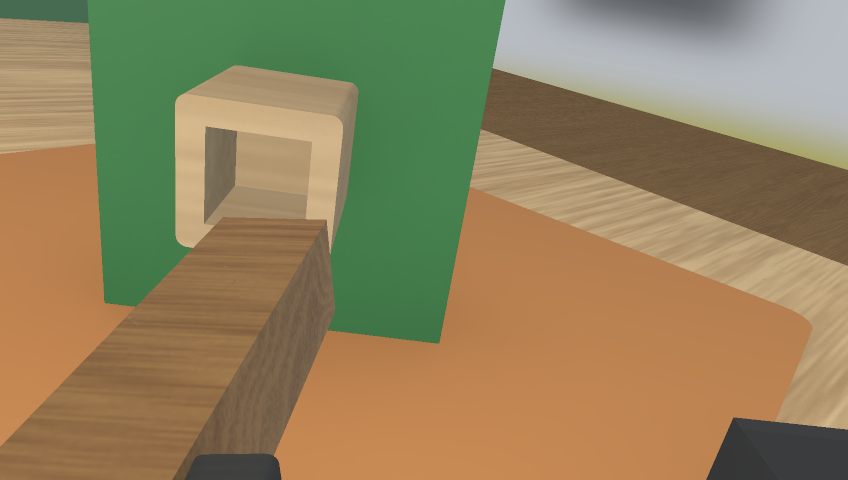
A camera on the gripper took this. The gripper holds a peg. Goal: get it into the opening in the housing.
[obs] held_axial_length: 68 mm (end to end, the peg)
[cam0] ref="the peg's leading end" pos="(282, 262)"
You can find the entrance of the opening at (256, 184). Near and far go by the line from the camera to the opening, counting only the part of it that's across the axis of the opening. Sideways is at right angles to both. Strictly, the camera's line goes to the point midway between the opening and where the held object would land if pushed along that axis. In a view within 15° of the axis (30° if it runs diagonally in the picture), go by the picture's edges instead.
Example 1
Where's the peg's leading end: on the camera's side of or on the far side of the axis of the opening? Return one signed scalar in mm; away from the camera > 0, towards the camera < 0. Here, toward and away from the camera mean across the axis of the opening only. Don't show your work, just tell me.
+2
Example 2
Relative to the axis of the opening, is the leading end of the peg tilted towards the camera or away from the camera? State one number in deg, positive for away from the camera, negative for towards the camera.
-5
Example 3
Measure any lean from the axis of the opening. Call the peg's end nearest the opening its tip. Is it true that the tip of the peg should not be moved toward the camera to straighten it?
Yes
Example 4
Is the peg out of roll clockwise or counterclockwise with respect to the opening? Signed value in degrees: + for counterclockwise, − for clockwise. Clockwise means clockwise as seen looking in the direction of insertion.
+10
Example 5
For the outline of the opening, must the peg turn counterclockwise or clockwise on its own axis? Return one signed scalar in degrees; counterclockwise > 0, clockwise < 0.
-10
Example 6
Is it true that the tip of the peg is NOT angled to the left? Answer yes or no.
yes
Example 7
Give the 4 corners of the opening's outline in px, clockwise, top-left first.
(205, 126), (312, 141), (304, 237), (203, 224)
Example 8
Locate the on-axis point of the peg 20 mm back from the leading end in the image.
(230, 342)
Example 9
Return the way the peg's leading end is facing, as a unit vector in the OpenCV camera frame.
[0.10, -0.43, 0.90]
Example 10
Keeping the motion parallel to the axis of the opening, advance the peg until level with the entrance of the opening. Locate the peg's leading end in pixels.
(300, 220)
